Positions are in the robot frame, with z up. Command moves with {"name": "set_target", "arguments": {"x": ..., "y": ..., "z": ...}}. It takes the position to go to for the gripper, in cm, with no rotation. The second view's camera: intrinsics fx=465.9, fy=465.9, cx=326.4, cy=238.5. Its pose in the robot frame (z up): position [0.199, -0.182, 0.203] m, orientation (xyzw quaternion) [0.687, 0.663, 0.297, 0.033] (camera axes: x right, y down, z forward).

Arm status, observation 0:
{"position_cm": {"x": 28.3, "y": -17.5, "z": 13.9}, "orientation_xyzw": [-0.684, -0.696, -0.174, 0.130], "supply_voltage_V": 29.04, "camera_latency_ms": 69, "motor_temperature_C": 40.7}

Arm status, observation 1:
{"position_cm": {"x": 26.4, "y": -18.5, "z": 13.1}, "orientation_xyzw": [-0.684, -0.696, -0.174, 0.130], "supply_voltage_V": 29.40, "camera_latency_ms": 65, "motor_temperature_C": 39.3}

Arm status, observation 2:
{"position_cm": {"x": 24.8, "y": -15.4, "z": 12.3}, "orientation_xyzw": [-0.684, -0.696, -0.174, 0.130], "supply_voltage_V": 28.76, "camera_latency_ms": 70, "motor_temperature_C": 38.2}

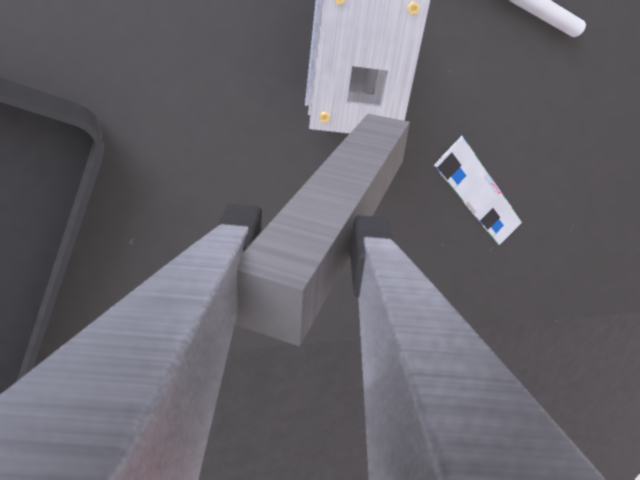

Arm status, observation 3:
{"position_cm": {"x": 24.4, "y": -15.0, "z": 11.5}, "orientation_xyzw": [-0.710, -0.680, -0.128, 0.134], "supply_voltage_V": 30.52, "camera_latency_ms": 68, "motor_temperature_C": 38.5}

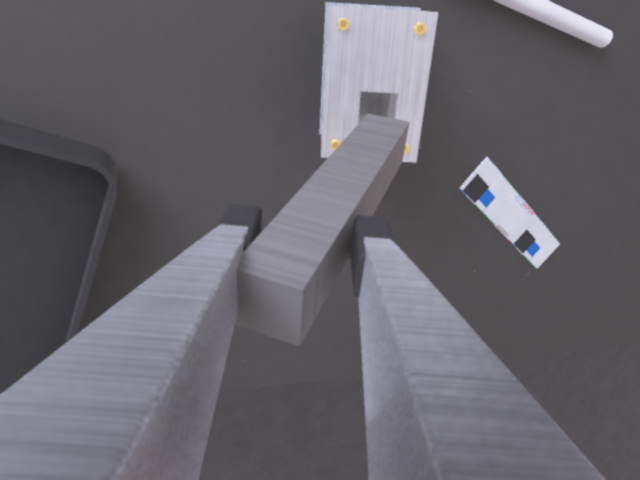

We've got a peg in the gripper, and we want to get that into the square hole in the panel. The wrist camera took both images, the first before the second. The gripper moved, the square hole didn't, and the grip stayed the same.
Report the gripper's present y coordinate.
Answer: -15.0
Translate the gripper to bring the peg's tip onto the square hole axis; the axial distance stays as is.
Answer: {"name": "set_target", "arguments": {"x": 24.2, "y": -15.0, "z": 11.5}}
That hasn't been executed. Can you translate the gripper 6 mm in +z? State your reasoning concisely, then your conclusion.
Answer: Now at {"x": 24.4, "y": -15.0, "z": 11.5}
Move by {"x": 0.0, "y": 0.0, "z": 0.6}
x: 24.4 + 0.0 = 24.4
y: -15.0 + 0.0 = -15.0
z: 11.5 + 0.6 = 12.1
=> {"name": "set_target", "arguments": {"x": 24.4, "y": -15.0, "z": 12.1}}
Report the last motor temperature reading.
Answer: 38.5 C
